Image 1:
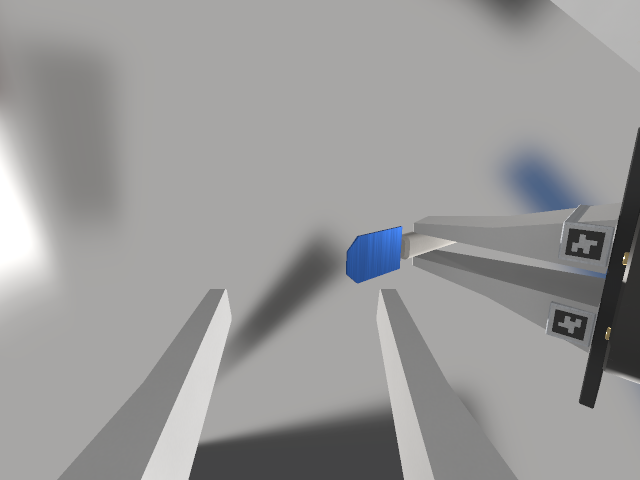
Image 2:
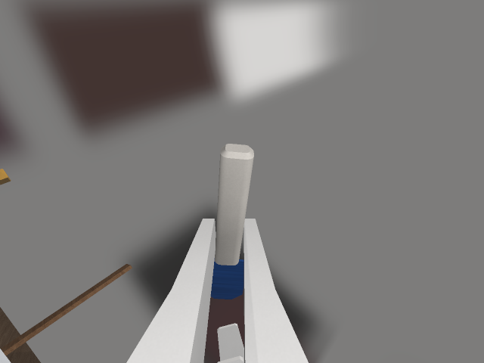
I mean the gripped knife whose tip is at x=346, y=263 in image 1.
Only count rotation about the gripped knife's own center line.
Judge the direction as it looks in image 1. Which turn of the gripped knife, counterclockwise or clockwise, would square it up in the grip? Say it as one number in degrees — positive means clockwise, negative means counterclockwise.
0
